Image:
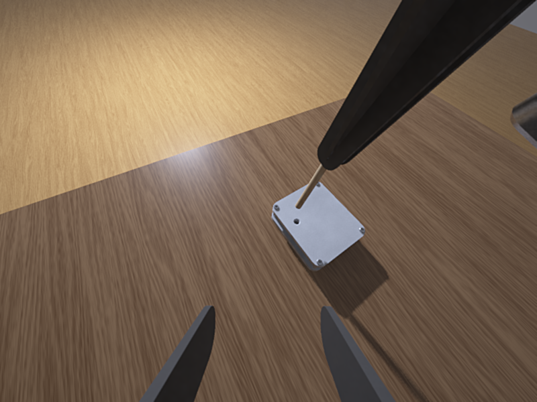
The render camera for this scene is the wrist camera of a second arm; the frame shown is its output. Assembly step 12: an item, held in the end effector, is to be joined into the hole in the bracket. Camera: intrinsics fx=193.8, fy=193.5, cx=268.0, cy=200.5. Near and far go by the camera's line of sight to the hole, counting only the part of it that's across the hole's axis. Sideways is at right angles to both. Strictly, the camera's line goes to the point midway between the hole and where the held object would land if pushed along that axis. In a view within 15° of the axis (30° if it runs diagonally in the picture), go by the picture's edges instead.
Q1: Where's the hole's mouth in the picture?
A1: [296, 221]
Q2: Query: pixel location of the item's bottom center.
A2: [297, 207]
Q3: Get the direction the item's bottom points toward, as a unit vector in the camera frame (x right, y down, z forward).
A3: [-0.28, 0.63, 0.73]
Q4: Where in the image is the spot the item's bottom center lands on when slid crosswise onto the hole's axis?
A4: [301, 209]
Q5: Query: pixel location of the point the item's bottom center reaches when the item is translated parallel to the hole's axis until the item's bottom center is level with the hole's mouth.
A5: [293, 219]
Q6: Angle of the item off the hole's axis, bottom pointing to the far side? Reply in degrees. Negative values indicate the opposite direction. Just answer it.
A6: -14
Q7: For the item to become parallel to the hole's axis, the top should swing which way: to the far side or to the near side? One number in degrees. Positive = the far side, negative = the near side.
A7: -14
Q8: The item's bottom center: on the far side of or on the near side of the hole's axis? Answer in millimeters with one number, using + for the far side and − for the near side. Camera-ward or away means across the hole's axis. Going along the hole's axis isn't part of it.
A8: 0.9
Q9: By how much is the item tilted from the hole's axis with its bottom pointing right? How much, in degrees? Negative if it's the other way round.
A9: -9
